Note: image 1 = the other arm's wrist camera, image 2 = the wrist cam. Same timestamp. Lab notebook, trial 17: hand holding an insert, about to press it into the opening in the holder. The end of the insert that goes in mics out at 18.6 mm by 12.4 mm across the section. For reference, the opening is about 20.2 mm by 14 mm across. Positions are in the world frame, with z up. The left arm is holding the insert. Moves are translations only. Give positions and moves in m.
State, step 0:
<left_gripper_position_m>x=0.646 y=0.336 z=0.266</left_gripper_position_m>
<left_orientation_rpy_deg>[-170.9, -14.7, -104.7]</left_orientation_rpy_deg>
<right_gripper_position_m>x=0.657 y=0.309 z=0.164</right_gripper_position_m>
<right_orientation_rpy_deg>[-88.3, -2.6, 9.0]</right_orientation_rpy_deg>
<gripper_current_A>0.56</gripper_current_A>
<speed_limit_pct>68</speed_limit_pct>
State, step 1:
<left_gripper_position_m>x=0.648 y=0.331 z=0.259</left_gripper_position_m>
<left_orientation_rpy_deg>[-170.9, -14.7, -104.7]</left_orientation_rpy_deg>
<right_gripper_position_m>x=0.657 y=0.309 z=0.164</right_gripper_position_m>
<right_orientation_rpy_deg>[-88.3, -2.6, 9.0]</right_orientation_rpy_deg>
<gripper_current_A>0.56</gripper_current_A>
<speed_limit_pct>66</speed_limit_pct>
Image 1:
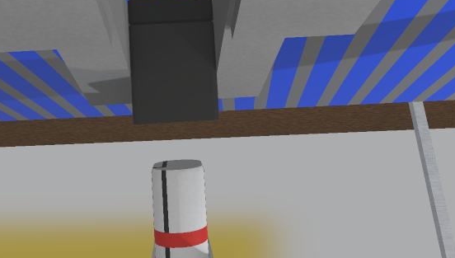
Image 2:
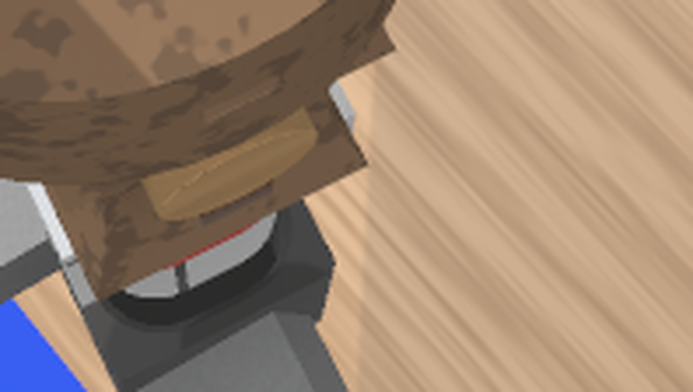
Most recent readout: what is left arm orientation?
[-170.9, -14.7, -104.7]
